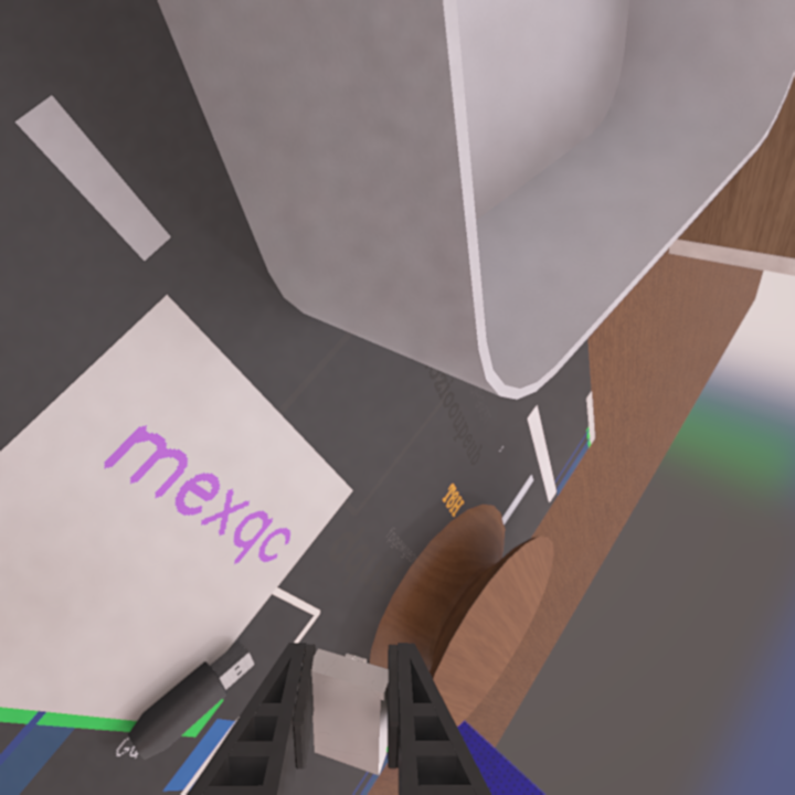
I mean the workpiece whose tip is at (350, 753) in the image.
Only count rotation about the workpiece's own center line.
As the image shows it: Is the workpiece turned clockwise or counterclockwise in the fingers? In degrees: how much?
19 deg clockwise

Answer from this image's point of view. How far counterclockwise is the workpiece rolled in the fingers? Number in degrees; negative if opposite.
-19

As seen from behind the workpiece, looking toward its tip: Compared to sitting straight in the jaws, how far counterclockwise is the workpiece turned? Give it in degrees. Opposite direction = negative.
-19

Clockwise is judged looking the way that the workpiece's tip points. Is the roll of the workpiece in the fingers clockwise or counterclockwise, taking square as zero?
Clockwise
